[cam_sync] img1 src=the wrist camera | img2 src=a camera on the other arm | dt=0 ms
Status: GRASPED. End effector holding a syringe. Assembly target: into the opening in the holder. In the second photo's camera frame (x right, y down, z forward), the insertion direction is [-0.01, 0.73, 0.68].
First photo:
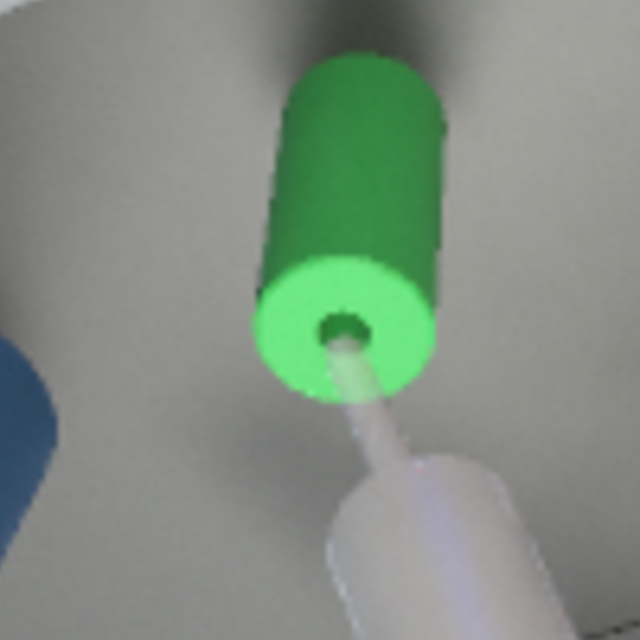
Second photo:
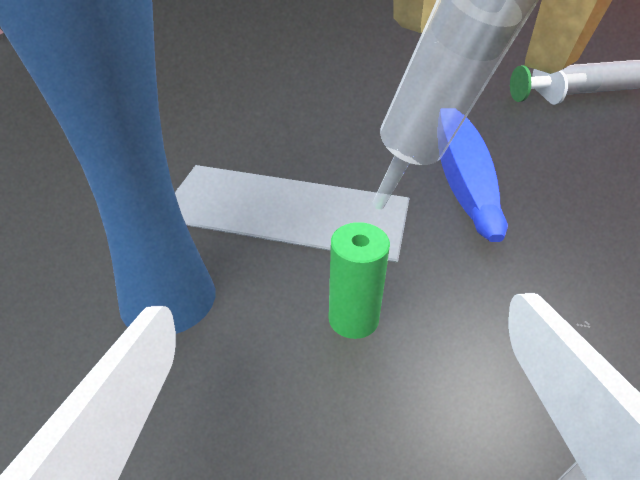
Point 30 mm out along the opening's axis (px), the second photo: (369, 133)
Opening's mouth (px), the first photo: (343, 334)
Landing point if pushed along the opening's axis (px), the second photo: (375, 232)
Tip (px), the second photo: (378, 204)
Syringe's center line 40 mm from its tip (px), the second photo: (452, 63)
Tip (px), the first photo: (343, 352)
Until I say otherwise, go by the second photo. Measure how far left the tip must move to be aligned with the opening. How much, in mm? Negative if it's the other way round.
3.4
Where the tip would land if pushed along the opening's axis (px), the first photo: (350, 283)
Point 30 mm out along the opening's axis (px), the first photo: (319, 584)
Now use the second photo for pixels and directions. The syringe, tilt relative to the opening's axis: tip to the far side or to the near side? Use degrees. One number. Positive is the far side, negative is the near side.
11
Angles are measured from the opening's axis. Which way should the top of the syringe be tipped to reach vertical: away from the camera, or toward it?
away
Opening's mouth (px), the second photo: (360, 240)
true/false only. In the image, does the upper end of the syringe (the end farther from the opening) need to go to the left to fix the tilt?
true
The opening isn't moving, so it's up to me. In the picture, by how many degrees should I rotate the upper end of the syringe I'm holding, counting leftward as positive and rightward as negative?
14°
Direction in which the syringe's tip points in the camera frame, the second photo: [-0.22, 0.55, 0.81]
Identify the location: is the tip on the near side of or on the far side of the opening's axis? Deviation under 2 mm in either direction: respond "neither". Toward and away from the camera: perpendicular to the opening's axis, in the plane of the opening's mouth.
Far side
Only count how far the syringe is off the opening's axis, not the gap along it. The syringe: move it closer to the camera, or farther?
Closer
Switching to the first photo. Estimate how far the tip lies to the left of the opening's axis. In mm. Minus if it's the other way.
-0.1
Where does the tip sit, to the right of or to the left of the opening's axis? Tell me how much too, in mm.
Right, 0.1 mm
